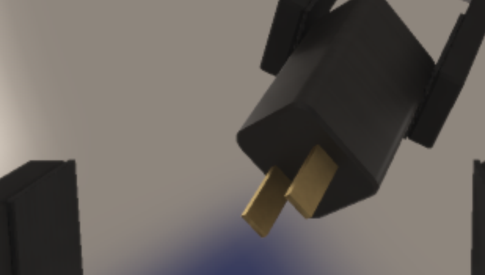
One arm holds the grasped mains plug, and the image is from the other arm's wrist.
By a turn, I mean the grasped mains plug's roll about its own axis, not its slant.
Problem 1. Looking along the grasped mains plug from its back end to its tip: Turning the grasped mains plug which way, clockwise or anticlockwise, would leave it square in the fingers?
Clockwise

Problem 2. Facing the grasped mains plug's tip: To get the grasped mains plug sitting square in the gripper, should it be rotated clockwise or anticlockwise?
Anticlockwise

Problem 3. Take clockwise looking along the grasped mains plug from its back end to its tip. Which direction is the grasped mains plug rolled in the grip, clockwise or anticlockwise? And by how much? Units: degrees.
Anticlockwise, 32°
